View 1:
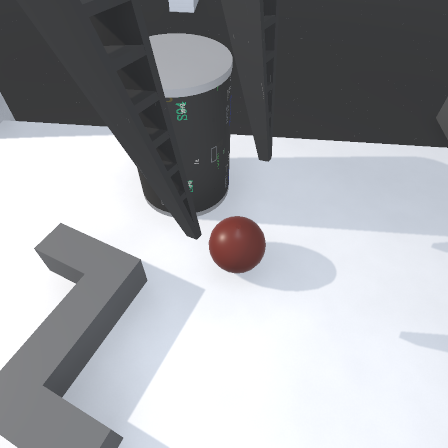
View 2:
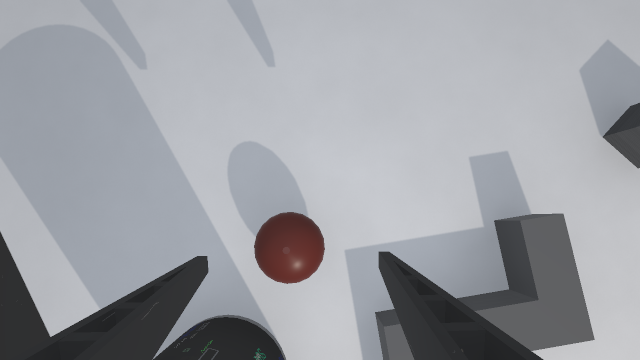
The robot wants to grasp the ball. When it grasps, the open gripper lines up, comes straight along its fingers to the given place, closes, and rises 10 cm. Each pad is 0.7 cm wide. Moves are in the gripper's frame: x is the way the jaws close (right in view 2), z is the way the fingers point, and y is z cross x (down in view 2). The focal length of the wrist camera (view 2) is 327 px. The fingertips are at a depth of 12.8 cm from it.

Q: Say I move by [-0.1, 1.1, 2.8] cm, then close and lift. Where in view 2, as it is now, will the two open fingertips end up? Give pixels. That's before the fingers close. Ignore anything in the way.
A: [226, 262] and [365, 258]

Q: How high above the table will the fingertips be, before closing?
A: 4.4 cm

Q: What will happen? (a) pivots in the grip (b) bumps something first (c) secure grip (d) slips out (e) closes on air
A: e

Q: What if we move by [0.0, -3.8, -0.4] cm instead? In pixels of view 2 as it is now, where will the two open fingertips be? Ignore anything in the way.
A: [197, 168] and [381, 164]

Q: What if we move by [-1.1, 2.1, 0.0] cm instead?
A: [184, 314] and [351, 309]
